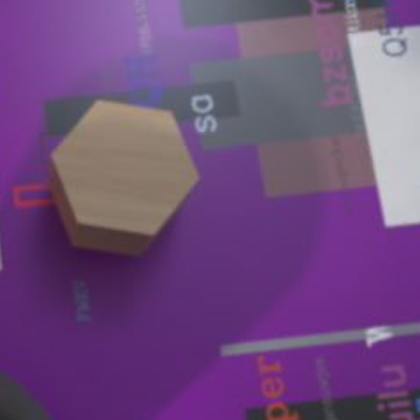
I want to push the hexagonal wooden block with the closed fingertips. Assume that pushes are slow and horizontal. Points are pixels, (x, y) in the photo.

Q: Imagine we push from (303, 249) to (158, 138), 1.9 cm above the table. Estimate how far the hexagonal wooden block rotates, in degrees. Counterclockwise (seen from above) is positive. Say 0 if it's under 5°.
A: 35

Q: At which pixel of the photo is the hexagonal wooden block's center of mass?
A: (119, 181)
